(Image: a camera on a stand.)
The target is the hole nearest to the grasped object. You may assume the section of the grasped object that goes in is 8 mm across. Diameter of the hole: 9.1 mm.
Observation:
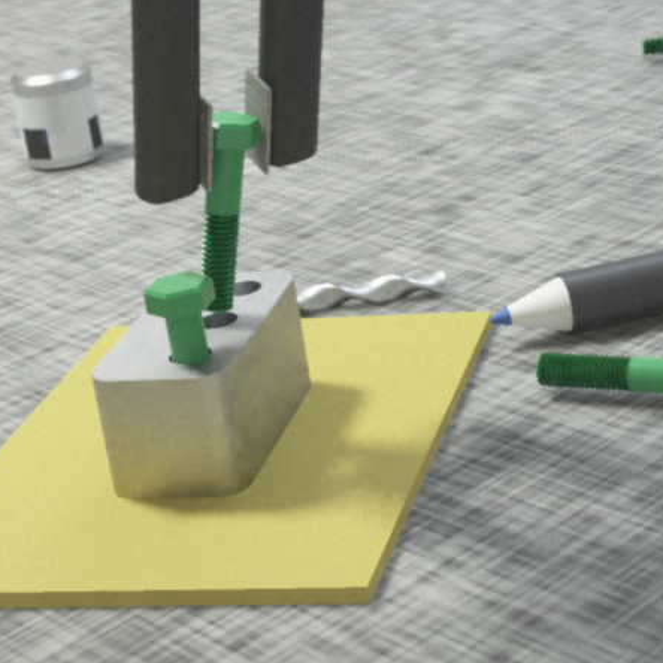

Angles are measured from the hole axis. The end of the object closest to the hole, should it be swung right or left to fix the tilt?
It should be swung right.
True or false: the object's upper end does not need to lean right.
true
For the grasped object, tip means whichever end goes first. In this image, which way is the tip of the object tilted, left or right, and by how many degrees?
Left, 13 degrees
